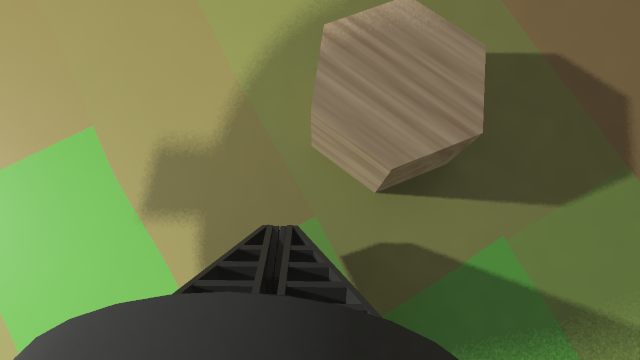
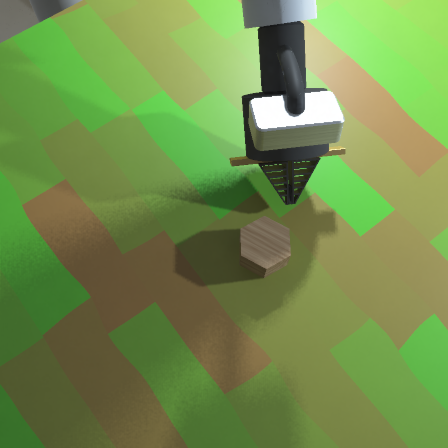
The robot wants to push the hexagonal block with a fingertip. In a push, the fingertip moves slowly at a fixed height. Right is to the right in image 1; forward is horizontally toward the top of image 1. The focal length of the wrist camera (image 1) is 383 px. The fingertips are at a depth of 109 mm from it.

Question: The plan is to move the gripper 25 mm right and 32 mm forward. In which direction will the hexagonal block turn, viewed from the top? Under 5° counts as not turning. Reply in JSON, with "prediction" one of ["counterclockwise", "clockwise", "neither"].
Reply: {"prediction": "neither"}

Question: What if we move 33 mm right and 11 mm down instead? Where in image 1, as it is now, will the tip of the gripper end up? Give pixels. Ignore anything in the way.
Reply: (390, 239)
